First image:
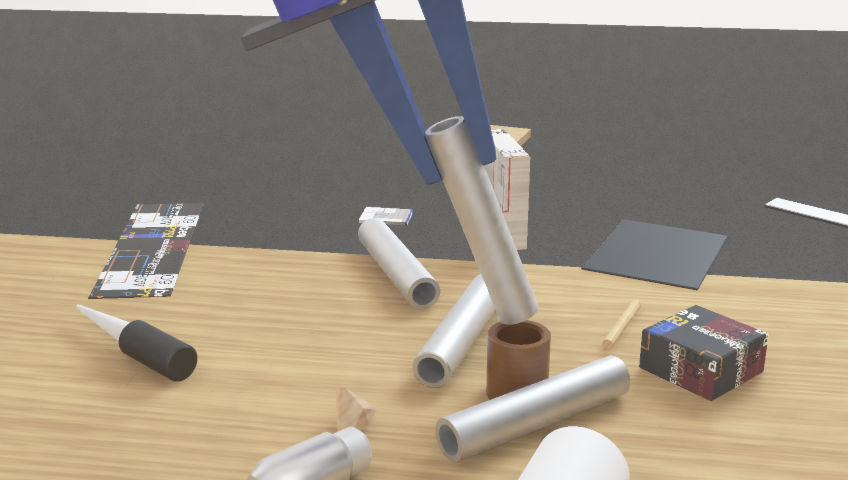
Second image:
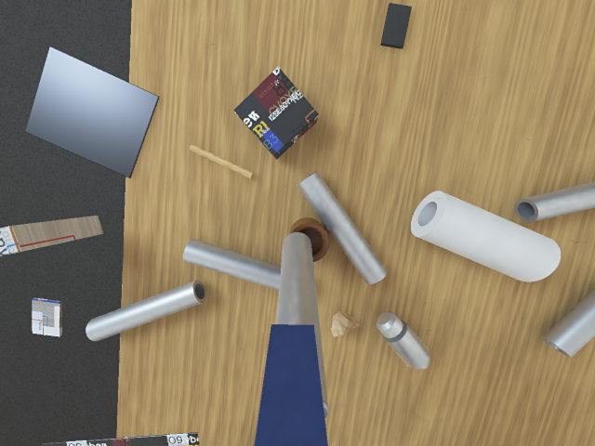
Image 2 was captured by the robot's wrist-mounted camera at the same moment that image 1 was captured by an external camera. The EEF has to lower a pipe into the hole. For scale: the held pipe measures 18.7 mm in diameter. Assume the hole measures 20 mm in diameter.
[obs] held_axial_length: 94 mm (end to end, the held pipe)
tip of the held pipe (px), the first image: (519, 313)
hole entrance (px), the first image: (519, 333)
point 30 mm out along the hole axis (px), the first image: (521, 271)
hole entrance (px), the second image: (308, 242)
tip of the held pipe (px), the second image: (297, 244)
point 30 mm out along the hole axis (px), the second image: (311, 254)
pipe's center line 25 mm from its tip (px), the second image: (297, 269)
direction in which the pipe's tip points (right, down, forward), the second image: [0.01, -0.48, 0.88]
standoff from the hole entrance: 5.8 mm
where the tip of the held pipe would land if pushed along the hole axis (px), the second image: (296, 242)
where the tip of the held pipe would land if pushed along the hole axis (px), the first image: (518, 324)

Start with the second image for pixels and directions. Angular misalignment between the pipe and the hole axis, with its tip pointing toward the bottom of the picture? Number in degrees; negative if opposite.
-21.4

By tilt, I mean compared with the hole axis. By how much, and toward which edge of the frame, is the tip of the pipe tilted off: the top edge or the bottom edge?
21.4° toward the top edge

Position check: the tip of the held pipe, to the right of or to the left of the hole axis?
left

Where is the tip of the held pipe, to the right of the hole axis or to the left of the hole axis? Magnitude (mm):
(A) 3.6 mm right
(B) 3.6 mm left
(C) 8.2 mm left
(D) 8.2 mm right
C
